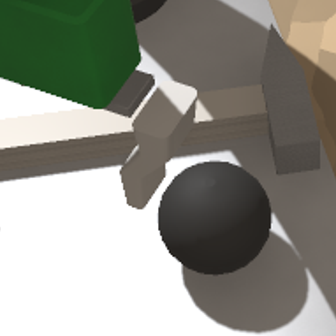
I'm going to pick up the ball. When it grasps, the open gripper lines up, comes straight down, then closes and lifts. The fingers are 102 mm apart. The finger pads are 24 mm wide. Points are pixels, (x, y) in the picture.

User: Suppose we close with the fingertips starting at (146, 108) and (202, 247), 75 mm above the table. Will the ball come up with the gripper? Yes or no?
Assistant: No
